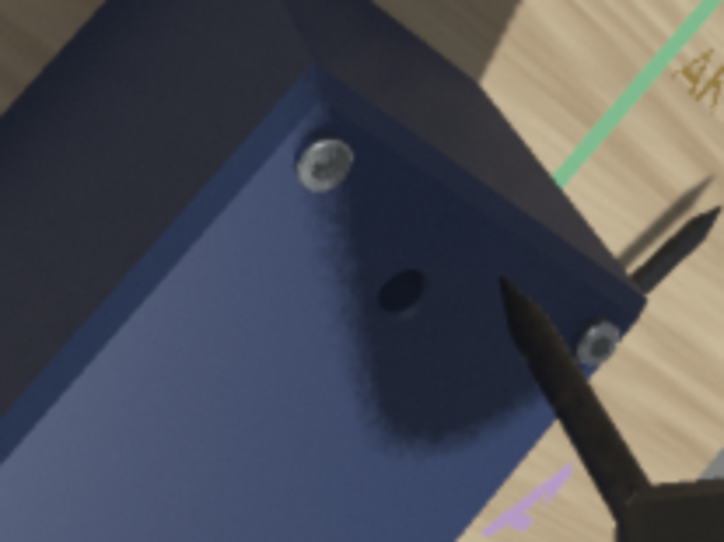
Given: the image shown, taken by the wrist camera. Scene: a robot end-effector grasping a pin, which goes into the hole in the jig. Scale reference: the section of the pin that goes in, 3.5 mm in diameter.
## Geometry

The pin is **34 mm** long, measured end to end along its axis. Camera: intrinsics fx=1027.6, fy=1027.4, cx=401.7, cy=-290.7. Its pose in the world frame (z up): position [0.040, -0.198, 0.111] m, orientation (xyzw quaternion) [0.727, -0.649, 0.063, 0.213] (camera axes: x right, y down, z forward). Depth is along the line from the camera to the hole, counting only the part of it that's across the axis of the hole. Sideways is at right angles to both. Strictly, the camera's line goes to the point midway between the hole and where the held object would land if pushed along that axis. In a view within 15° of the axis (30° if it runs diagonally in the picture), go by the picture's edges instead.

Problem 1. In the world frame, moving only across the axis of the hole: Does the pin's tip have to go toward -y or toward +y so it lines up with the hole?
+y
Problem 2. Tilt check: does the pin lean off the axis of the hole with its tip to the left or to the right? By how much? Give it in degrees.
1° right
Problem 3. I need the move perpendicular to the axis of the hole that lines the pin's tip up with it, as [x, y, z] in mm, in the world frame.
[-2.4, 8.0, 0.0]
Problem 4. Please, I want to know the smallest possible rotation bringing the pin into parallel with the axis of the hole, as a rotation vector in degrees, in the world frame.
[2, -1, 0]
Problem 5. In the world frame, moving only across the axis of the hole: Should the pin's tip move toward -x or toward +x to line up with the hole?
-x
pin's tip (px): [501, 279]
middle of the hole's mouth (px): [403, 295]
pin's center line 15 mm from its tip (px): [585, 421]
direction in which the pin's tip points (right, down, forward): [-0.33, -0.21, 0.92]
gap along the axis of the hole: 0.26 cm
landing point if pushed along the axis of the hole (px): [488, 258]
